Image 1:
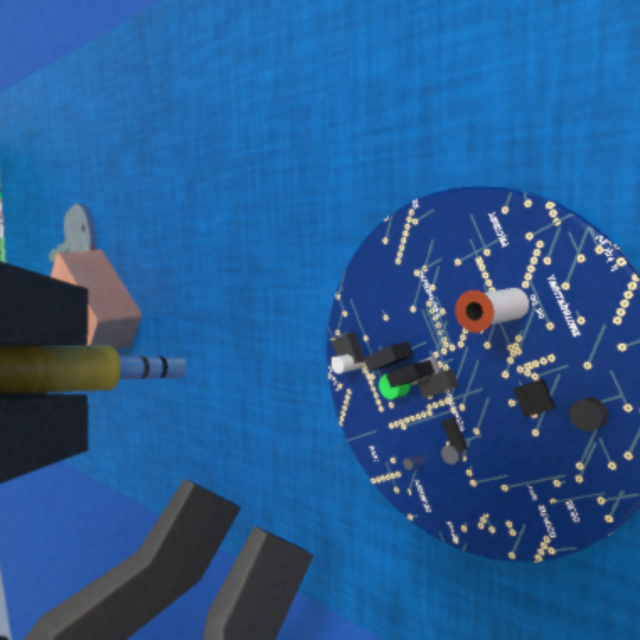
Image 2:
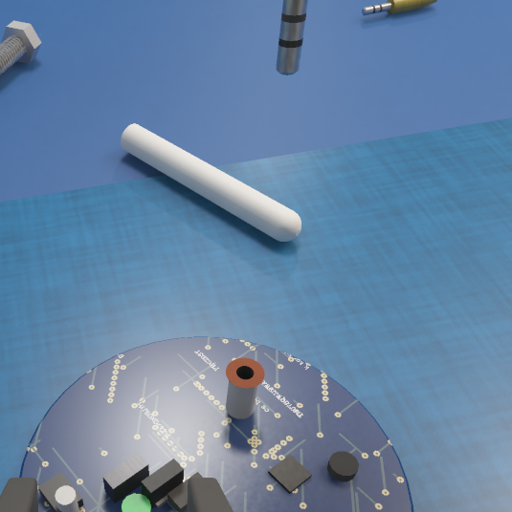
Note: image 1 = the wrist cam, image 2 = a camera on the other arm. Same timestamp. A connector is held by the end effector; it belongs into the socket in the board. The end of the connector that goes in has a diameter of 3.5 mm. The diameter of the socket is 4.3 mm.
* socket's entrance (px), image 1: (474, 311)
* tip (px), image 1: (182, 367)
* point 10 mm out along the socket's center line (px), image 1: (445, 316)
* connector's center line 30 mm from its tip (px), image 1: (9, 369)
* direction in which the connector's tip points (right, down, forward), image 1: [0.81, 0.00, 0.58]
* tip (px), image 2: (286, 72)
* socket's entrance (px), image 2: (245, 372)
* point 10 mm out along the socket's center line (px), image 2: (249, 346)
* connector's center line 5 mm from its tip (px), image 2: (291, 38)
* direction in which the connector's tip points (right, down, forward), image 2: [0.05, 0.75, 0.65]
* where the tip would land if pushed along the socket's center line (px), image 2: (241, 373)
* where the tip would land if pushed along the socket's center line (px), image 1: (471, 310)
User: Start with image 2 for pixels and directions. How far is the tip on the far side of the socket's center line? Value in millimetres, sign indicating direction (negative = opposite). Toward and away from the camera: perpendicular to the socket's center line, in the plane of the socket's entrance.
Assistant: -0.3
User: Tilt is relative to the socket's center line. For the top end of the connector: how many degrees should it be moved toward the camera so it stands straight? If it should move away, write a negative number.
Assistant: +9.0°
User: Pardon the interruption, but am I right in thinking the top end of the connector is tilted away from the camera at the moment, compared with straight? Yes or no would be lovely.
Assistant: Yes
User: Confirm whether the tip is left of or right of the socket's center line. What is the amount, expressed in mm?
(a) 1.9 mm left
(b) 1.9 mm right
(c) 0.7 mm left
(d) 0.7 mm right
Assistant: c
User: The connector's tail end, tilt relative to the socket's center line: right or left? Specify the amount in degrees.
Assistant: left, 1.8 deg
